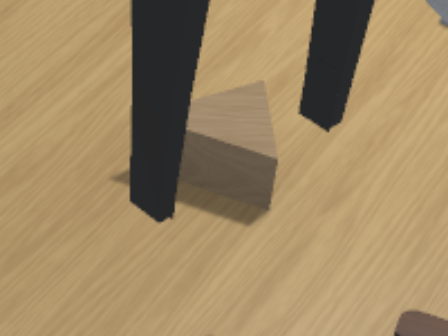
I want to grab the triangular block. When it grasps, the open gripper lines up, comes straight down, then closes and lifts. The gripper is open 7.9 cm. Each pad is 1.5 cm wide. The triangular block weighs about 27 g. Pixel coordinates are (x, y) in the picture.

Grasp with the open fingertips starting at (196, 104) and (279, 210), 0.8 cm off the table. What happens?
It's held firmly, and lifts cleanly.
